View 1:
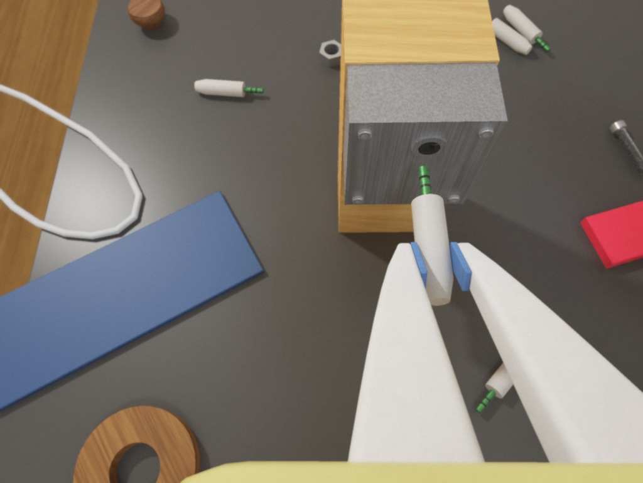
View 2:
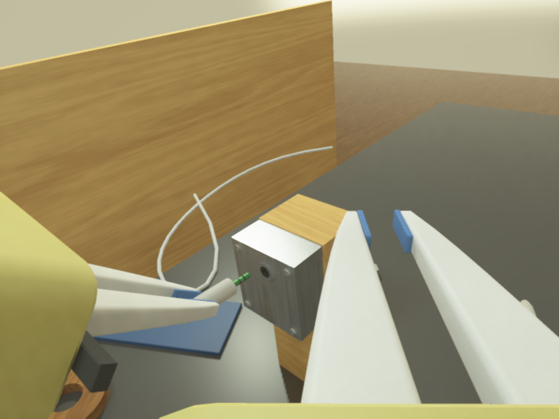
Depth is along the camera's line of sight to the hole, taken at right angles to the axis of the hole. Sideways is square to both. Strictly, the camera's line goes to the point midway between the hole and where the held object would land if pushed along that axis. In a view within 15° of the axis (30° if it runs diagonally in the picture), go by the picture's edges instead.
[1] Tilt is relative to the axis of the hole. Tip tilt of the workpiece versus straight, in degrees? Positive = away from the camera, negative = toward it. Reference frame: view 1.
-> +3.6°

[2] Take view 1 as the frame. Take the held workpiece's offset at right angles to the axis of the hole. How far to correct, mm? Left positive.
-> -2.7 mm

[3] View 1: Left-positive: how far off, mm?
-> 2.7 mm

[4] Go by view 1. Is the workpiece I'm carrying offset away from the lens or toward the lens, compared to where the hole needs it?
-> It's offset toward the lens.

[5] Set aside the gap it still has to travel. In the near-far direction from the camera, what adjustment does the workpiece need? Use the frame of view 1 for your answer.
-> Move it farther from the camera.
